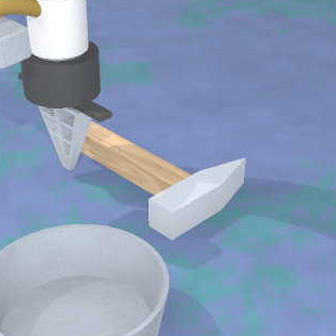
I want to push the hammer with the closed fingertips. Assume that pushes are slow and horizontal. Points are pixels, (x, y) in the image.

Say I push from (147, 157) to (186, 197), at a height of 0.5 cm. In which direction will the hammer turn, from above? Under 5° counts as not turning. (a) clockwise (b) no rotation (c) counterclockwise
c
